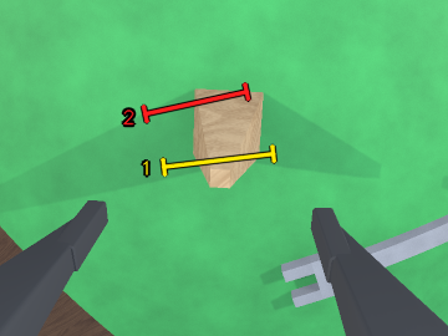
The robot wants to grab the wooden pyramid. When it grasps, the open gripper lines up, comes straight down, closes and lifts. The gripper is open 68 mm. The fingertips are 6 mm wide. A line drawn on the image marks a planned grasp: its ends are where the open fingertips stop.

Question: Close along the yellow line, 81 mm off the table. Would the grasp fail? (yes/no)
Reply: no
